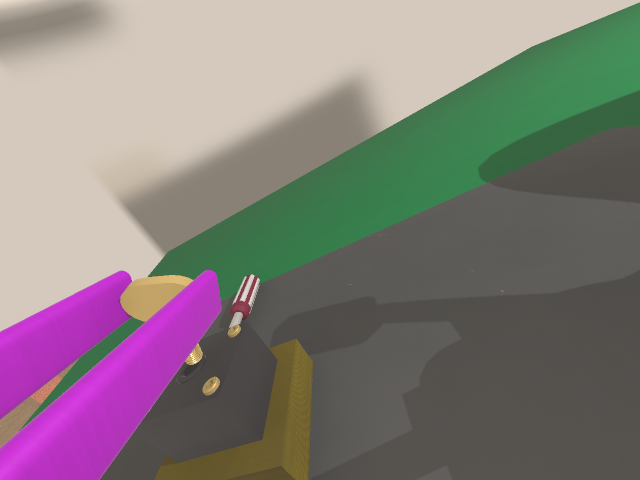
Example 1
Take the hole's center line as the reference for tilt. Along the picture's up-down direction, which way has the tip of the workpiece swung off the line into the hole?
Downward
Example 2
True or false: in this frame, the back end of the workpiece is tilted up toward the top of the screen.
True
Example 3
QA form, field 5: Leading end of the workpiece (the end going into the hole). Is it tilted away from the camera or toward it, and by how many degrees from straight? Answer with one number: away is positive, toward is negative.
24°
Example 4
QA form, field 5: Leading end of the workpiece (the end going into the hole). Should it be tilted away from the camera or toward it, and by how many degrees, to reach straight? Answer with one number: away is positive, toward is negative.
-24°
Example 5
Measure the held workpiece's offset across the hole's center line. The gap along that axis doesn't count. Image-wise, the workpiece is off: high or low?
High
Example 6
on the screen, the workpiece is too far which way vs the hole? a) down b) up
b
